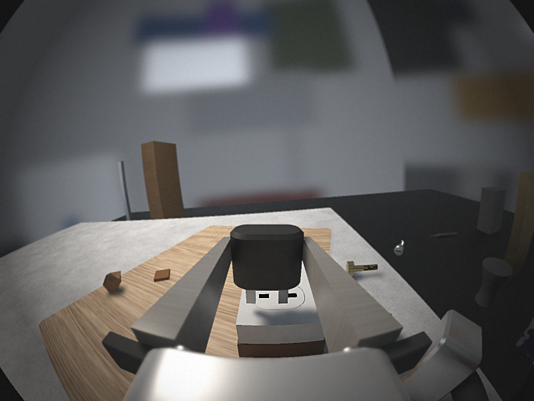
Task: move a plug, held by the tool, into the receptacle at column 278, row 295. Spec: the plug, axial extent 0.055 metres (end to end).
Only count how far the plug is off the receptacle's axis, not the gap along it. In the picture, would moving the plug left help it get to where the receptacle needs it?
No

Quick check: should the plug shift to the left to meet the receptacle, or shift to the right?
It should shift to the right.

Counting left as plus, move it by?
-8.1 mm

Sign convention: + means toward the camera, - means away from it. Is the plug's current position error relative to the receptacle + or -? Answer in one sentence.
The error is +.

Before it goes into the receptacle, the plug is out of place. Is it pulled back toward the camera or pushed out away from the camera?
Pulled back
